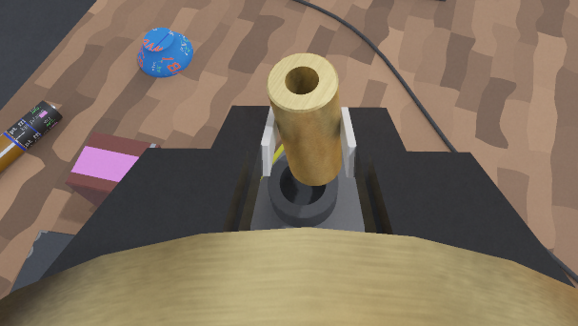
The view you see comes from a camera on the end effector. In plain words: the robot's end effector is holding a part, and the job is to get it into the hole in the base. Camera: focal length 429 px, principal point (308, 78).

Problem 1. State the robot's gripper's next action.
Tilt the part's top 4° to the right, pivoting on its tip. Shift the part 5 mm to the left and 3 mm further from the camera. Then slide it straight in.
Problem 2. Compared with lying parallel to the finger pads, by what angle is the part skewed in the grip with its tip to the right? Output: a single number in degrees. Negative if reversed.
5
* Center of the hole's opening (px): (303, 182)
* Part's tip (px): (315, 160)
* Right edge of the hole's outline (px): (326, 181)
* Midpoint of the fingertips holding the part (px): (308, 120)
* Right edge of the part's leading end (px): (341, 158)
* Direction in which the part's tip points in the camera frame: [0.08, 0.57, 0.82]
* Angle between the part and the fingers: 52°
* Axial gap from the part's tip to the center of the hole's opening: 30 mm
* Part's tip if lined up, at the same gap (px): (300, 153)
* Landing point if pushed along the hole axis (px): (315, 188)
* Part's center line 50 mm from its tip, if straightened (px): (315, 86)
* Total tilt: 4°
